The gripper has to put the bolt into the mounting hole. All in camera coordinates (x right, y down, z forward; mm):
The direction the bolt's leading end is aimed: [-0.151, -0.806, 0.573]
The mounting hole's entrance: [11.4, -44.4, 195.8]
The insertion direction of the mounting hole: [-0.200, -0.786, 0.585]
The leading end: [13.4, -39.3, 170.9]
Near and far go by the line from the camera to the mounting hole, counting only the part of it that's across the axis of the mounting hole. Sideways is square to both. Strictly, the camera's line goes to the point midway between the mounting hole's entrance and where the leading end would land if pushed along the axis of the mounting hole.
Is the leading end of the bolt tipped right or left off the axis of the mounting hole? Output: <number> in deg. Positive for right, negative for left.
3
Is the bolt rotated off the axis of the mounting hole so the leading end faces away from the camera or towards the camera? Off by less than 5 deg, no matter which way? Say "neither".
neither
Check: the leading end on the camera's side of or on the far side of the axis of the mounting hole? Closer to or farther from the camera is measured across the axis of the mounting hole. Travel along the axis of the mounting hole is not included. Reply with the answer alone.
camera's side
